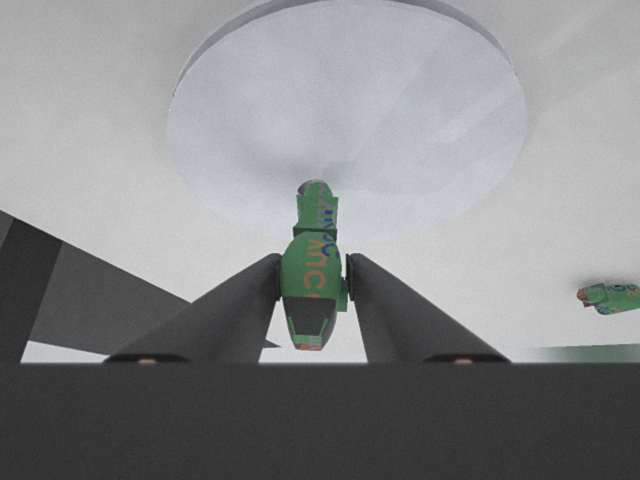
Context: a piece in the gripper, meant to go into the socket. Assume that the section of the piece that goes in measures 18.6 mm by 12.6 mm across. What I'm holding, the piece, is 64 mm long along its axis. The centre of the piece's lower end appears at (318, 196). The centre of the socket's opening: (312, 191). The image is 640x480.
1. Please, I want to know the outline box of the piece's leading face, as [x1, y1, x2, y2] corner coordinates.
[304, 182, 332, 209]
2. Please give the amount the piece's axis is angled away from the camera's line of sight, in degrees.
49°
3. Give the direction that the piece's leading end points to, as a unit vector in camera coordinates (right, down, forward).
[0.05, -0.83, 0.55]
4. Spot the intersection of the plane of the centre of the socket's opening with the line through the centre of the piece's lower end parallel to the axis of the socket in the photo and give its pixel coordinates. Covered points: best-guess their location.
(318, 177)
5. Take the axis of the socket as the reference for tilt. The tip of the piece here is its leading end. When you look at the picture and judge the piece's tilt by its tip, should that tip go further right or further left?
The tip should go further left.
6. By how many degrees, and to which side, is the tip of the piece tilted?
3° to the right
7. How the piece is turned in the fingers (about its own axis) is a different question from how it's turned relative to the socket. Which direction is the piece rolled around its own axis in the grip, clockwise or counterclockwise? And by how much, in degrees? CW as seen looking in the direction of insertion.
0°
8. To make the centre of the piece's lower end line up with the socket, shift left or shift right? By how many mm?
Left, 2.8 mm
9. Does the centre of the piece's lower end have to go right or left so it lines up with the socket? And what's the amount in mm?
Left, 2.8 mm
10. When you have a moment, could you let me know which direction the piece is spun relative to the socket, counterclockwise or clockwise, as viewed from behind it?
Counterclockwise
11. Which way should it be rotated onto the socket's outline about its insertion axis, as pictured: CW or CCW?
CW
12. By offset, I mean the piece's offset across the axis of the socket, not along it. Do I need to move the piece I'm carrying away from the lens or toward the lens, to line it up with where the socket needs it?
I need to move it away from the lens.
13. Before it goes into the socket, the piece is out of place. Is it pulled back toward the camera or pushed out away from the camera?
Pulled back
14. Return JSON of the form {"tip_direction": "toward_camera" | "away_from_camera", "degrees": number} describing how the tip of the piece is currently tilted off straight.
{"tip_direction": "away_from_camera", "degrees": 7}
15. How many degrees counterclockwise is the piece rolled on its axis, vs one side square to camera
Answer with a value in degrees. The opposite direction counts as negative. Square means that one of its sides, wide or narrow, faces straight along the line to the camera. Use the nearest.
3
